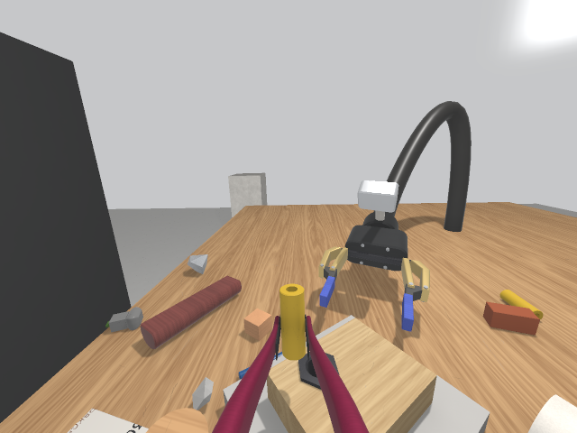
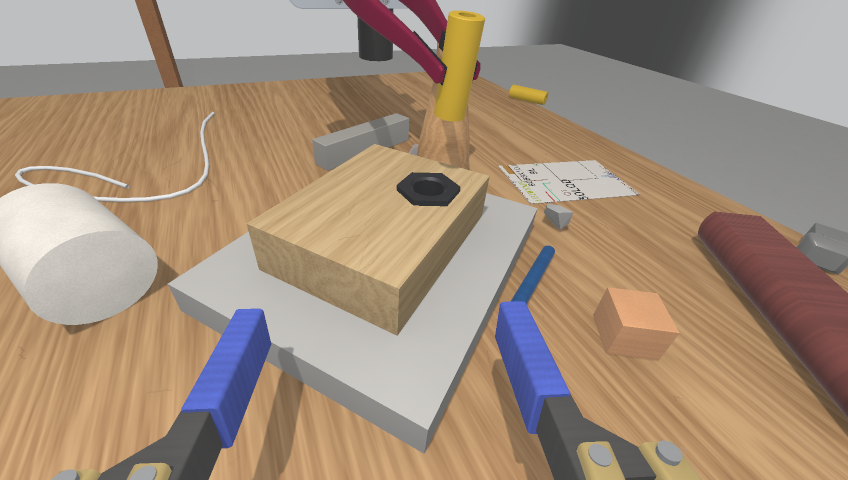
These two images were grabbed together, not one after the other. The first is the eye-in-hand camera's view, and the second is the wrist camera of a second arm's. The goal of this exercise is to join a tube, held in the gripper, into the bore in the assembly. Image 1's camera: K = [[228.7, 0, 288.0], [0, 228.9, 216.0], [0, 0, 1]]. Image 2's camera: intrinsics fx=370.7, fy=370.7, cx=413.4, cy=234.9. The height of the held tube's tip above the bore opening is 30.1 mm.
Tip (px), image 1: (293, 351)
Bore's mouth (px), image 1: (317, 366)
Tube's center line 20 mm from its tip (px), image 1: (293, 324)
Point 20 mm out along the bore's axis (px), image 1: (318, 345)
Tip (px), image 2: (449, 114)
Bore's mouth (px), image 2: (428, 185)
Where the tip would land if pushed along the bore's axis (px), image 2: (443, 167)
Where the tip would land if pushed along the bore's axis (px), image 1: (294, 385)
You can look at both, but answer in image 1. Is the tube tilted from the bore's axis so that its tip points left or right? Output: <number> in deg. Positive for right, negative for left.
+0.9
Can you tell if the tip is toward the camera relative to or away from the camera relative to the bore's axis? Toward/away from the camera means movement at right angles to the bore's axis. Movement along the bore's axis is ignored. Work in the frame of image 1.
Toward
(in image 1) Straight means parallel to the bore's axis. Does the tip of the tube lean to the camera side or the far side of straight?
It leans to the camera side, by 5.8°.
